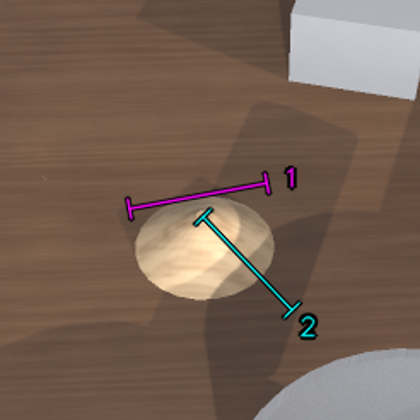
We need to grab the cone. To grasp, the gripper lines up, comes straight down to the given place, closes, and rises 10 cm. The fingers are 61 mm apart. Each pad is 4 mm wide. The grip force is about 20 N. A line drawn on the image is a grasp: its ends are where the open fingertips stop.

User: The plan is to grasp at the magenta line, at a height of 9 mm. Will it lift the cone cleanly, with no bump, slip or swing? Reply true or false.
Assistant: false
